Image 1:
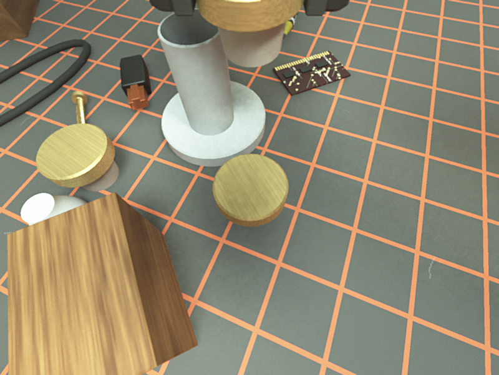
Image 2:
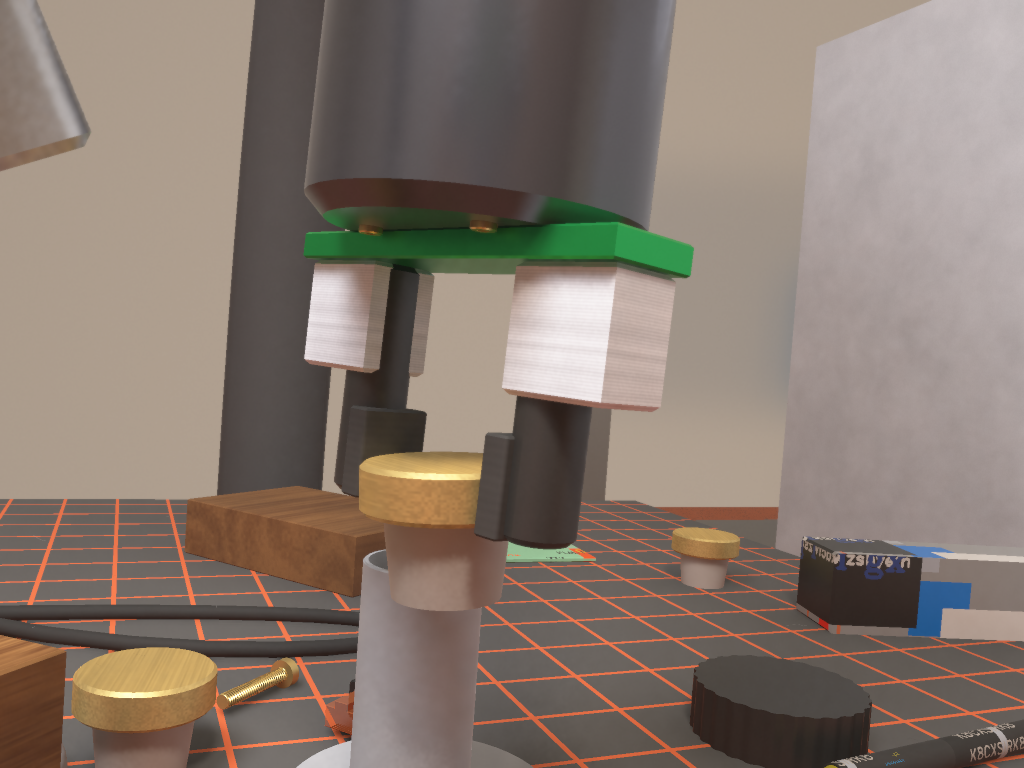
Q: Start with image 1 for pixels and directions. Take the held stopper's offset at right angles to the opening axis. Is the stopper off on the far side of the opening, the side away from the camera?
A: No
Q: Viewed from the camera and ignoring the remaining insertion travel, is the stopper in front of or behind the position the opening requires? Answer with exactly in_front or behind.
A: in_front
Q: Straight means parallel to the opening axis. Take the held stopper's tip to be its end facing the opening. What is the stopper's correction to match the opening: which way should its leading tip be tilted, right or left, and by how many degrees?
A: Left, 2 degrees
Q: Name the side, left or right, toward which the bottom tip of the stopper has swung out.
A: right
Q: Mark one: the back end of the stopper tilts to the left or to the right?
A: left
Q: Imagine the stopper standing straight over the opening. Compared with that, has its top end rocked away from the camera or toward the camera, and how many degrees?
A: Toward the camera, 2 degrees.
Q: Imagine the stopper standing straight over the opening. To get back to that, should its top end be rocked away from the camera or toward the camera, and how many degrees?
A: Away from the camera, 2 degrees.
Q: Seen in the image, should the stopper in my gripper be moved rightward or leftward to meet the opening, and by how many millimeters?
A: Leftward, 25.0 mm
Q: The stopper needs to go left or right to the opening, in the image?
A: Left
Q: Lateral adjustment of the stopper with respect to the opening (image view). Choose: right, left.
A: Left
